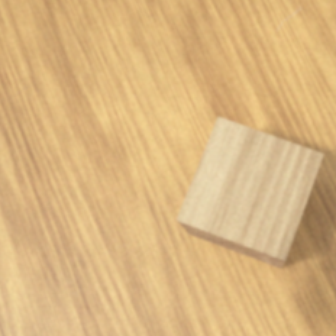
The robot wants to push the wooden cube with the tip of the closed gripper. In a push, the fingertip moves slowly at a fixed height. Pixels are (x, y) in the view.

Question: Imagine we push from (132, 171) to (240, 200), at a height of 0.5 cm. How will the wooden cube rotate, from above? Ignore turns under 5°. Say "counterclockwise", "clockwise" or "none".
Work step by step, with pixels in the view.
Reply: In the view, it goes mostly right.
The center of mass is at (251, 197). Projected to the push's height, it's at (252, 204).
The push's line passes through the center of mass.
Pushing right, through the center of mass, slides it with almost no turn.
Answer: none
